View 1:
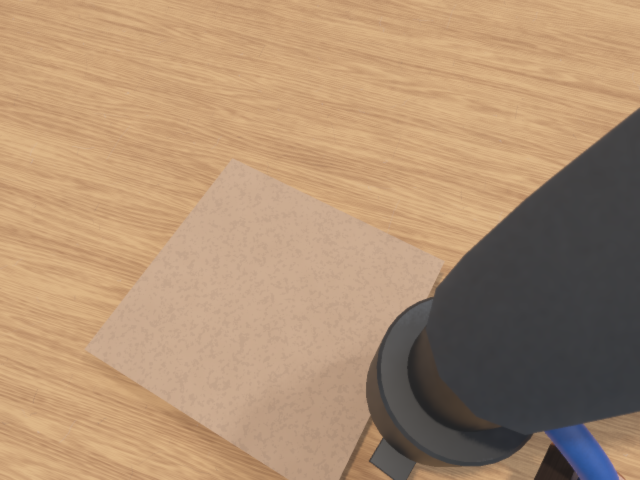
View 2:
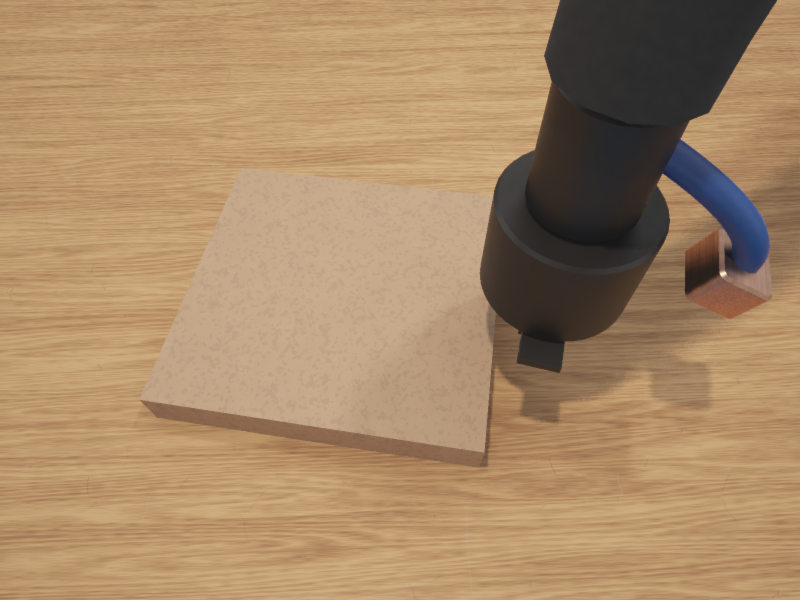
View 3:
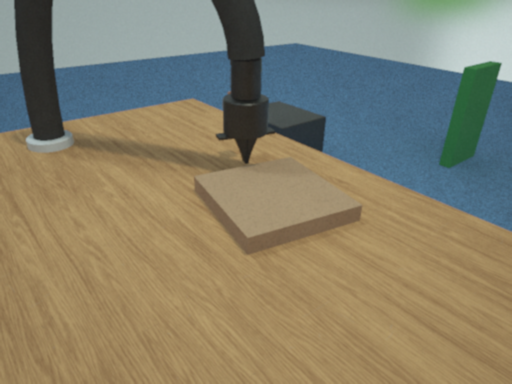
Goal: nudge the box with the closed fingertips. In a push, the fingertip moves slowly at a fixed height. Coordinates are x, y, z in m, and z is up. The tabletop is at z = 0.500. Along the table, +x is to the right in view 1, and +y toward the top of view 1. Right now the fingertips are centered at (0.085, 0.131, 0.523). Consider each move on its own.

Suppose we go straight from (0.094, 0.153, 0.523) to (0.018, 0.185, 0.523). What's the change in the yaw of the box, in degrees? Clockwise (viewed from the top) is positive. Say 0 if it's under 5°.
0

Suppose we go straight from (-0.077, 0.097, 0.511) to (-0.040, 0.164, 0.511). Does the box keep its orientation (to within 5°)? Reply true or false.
true

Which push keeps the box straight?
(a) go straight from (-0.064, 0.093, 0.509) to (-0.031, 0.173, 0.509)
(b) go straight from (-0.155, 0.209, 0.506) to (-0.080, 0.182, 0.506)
(a)

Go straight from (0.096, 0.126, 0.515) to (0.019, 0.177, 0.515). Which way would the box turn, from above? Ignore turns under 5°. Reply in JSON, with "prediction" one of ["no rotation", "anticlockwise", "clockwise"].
{"prediction": "no rotation"}

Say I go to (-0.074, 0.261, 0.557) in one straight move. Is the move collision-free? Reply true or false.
false

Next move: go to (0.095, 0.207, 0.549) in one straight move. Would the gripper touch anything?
No.

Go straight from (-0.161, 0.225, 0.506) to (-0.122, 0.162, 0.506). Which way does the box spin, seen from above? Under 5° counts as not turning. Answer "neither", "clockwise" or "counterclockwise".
counterclockwise

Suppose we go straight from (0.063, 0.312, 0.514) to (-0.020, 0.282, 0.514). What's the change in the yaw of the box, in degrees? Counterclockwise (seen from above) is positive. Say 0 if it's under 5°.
15

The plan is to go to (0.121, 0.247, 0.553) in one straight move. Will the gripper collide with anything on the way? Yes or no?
No

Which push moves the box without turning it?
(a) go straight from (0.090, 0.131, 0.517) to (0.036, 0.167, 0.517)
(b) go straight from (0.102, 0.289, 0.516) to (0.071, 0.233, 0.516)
(a)

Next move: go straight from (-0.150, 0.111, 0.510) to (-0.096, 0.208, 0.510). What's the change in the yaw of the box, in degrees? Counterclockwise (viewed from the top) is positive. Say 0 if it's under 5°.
-19

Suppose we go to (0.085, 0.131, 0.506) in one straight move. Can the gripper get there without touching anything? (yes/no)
yes

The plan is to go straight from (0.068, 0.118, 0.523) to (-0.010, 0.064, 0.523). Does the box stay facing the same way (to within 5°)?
No.

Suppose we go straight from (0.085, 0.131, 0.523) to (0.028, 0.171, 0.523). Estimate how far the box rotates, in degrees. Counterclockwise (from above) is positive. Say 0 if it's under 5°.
0

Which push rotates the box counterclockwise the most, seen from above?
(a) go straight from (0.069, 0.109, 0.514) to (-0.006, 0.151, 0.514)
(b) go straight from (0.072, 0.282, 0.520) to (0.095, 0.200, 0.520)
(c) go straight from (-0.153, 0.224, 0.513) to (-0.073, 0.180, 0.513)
(c)

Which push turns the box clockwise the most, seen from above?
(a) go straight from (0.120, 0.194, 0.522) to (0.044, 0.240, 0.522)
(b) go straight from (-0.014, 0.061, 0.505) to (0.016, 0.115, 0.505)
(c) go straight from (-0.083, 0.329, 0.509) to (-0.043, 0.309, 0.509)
(c)
